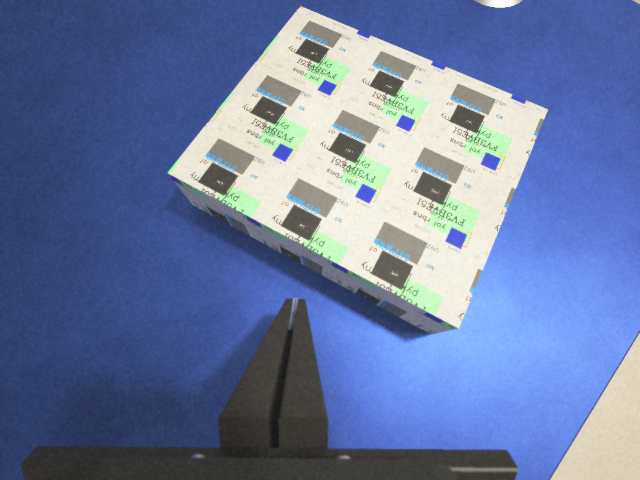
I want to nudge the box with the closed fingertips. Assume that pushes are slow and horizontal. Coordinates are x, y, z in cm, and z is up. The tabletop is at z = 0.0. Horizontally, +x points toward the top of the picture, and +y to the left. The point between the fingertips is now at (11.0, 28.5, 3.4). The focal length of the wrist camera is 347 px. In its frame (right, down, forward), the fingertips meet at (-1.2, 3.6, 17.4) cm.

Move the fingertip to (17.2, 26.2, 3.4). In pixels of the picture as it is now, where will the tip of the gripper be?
(339, 198)

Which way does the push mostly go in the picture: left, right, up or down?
up

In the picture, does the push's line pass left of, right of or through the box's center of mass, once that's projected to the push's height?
Through it

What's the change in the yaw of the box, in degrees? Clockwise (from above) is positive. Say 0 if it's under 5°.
0
